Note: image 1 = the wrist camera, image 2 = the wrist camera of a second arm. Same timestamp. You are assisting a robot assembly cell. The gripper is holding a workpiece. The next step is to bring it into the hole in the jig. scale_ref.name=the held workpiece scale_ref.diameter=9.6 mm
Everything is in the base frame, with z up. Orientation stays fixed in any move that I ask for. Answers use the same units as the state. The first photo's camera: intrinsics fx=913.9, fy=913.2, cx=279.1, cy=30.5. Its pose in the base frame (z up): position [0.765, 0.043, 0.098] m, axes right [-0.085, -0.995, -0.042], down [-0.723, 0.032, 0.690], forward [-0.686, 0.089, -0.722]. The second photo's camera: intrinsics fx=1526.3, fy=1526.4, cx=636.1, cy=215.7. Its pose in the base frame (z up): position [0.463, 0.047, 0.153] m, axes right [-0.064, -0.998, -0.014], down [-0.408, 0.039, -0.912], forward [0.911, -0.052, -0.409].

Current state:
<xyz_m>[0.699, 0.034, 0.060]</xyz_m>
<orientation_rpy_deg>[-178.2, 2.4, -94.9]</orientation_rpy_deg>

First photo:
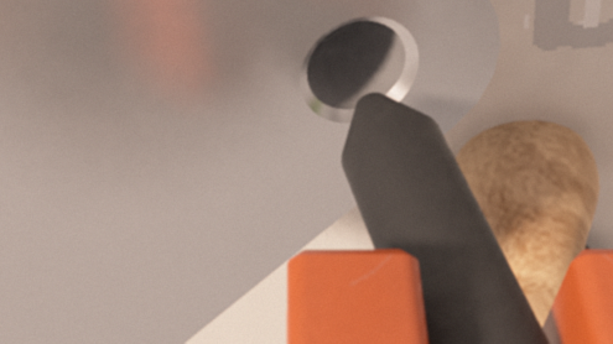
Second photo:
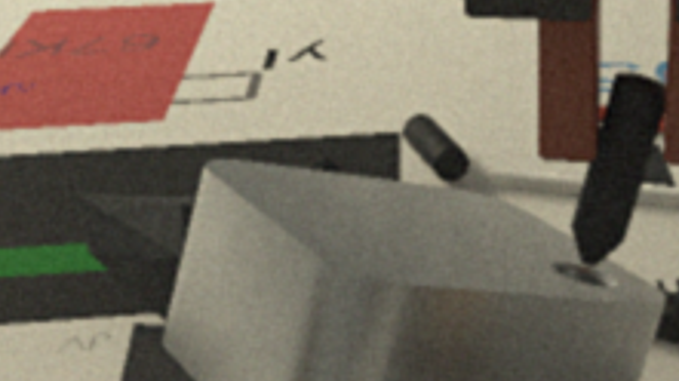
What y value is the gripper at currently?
0.034 m
